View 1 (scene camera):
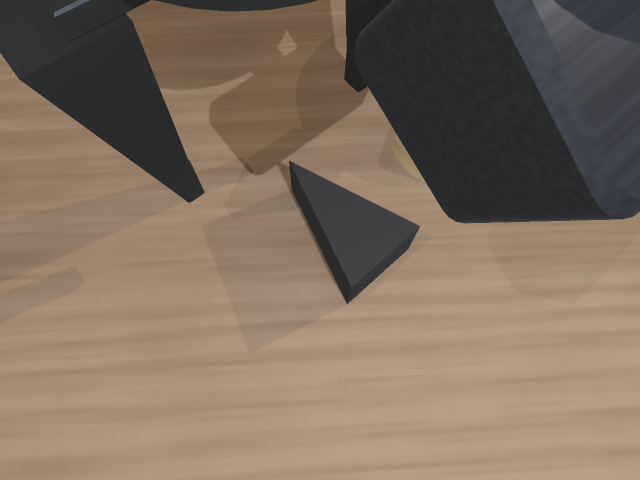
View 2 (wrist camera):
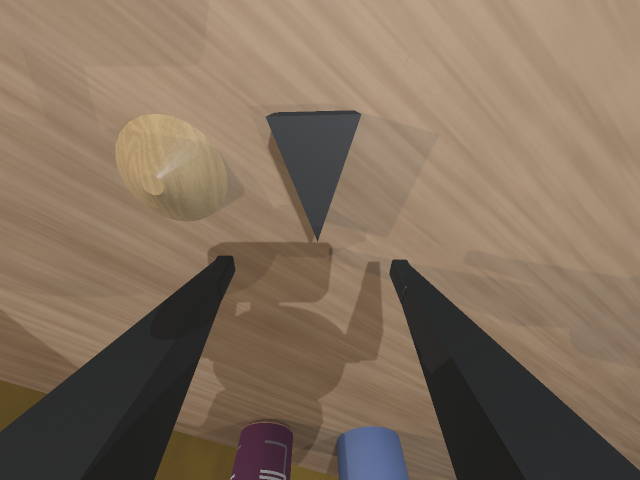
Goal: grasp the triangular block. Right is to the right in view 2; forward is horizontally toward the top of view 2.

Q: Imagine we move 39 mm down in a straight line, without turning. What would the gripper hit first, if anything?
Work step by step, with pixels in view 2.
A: Path of the gripper's tip: (313, 265) to (314, 226)
Height above the table: 30 mm to -9 mm
After 30 mm, a finger hits the table at (377, 241).
Answer: The table
